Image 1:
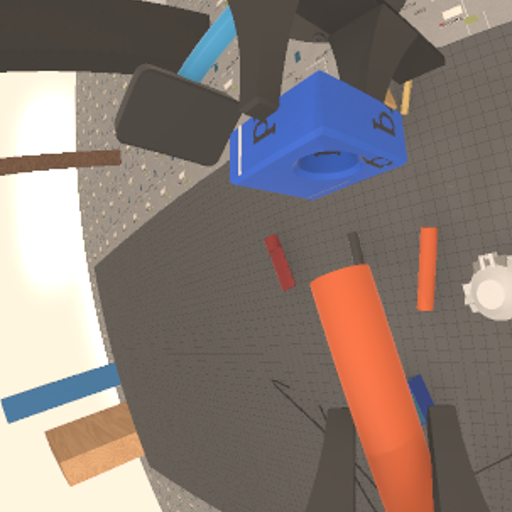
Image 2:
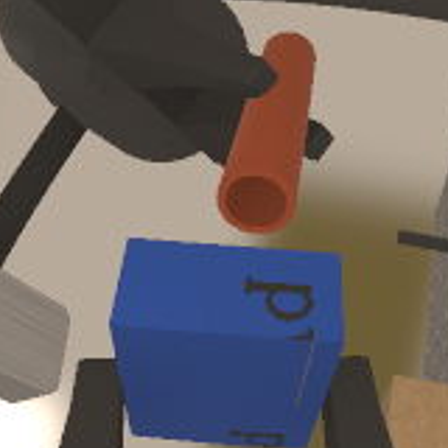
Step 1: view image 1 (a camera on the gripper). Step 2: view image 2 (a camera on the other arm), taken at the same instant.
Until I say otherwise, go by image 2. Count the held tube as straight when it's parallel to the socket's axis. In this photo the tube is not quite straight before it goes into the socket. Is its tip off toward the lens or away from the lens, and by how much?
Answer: Toward the lens, 11°
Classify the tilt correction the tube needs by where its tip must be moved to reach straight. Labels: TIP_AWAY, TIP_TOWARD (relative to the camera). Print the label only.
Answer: TIP_AWAY
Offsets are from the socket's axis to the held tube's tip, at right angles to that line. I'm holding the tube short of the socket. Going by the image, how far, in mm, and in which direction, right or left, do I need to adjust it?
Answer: 4 mm, left
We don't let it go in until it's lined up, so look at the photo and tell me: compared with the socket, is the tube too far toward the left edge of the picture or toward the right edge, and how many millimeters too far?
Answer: Toward the right edge, 4 mm
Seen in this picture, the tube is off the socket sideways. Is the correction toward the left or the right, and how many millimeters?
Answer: Toward the left, 4 mm
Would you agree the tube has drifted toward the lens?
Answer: Yes
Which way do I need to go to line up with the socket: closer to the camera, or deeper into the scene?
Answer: Deeper into the scene.
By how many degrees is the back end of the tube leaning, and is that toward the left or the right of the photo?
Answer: 6°, toward the right.
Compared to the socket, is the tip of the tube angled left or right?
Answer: Left.
